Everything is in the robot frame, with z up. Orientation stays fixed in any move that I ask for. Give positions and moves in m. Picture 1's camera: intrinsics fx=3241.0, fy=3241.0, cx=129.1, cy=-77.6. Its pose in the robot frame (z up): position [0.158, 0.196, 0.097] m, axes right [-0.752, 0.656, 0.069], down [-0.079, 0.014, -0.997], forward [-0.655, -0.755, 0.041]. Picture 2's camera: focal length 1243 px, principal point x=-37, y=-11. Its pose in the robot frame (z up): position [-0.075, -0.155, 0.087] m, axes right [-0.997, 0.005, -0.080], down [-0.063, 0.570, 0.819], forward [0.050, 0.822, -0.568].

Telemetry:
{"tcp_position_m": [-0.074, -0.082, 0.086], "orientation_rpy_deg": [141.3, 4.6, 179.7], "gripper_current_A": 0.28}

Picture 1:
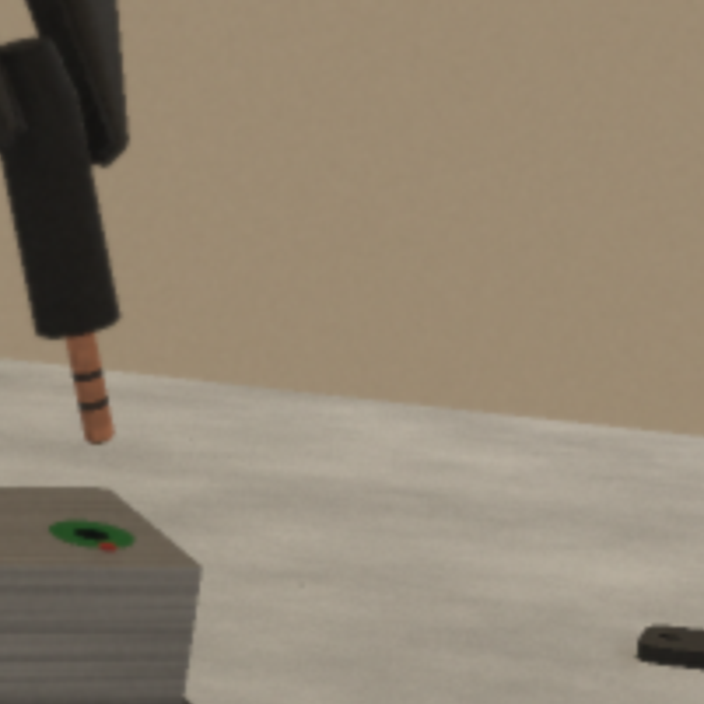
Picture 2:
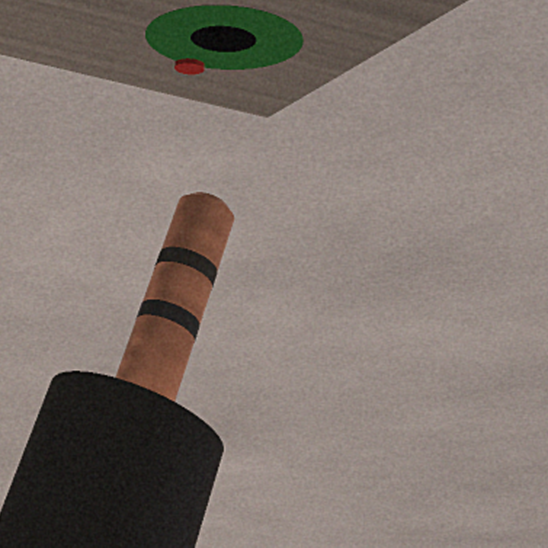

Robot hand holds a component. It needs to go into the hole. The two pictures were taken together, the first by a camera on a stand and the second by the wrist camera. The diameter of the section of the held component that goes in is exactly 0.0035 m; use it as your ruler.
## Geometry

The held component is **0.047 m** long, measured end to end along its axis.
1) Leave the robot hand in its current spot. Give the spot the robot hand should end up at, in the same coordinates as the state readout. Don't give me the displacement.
[-0.074, -0.082, 0.086]

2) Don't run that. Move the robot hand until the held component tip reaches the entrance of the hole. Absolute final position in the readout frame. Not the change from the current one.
[-0.075, -0.084, 0.075]
